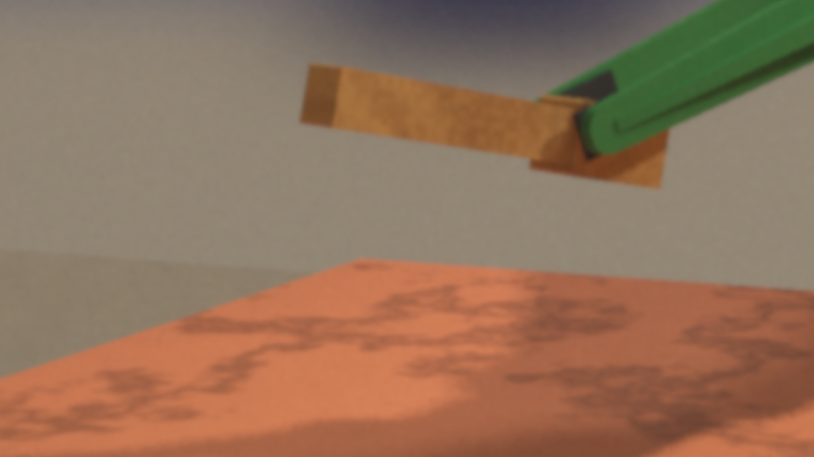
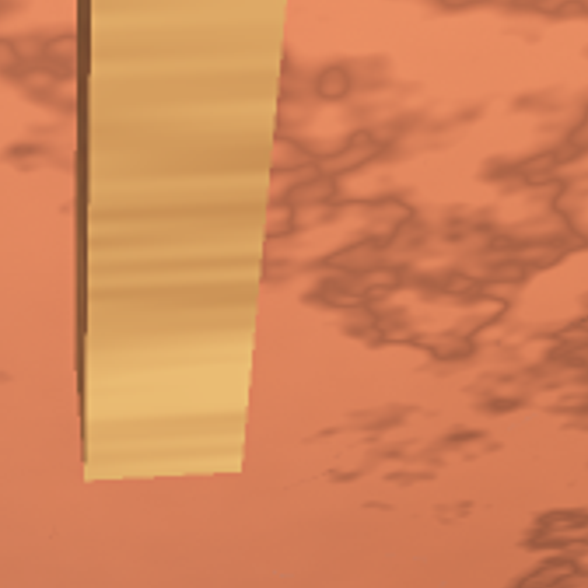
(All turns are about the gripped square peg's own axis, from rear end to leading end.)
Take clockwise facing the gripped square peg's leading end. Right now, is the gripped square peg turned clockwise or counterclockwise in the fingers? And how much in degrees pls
Clockwise, 4.4 deg
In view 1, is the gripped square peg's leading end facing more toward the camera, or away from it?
Toward
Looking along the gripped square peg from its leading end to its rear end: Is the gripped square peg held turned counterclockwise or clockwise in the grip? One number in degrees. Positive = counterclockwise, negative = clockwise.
-4.4
